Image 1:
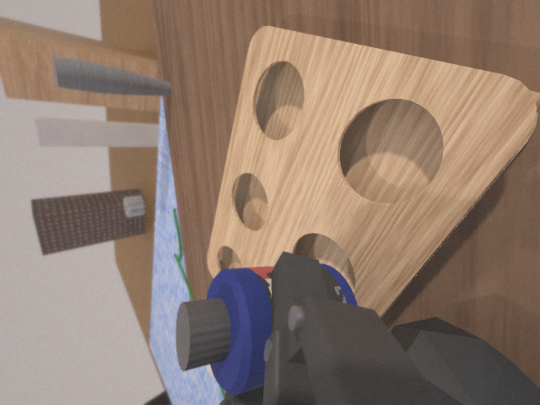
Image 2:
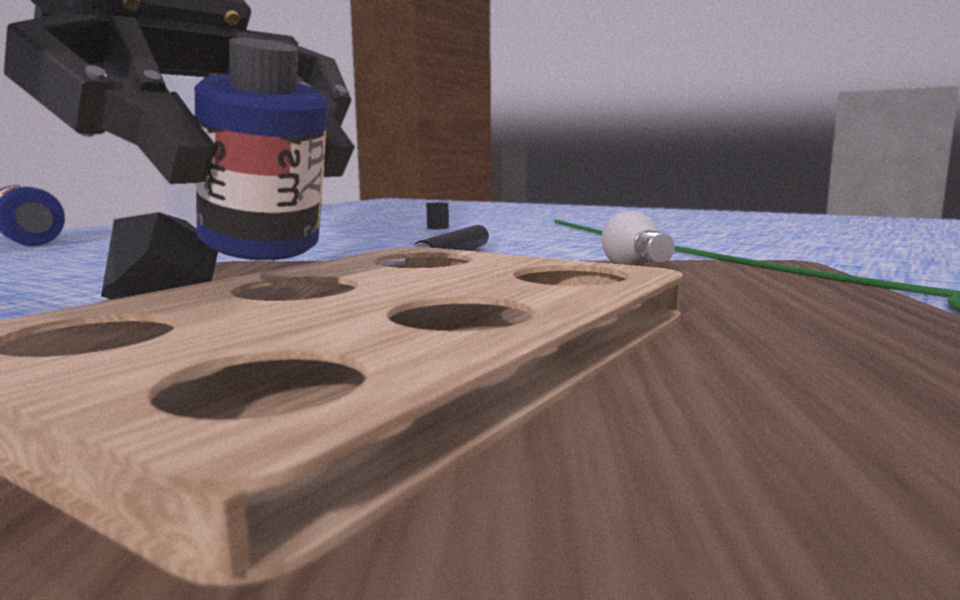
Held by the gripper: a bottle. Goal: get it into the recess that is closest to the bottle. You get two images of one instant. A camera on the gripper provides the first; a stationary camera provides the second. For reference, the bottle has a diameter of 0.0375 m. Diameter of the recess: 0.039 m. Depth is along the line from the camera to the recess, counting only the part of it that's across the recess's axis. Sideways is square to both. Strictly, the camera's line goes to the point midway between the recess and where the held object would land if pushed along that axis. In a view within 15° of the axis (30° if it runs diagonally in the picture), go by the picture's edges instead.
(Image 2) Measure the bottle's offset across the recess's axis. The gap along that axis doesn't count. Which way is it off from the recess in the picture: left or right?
Left
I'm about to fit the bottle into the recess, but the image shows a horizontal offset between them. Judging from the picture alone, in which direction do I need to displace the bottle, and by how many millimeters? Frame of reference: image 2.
Right, 10.0 mm.
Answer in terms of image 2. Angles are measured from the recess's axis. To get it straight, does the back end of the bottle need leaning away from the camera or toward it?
Away from the camera
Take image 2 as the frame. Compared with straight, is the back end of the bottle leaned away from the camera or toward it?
Toward the camera
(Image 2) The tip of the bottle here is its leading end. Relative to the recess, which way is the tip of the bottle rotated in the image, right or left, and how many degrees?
Left, 6 degrees
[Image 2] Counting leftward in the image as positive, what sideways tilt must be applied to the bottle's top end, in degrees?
6°
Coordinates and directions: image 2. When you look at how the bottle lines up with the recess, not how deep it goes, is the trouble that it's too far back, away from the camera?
Yes
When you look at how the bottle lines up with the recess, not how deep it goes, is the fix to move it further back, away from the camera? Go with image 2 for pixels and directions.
No
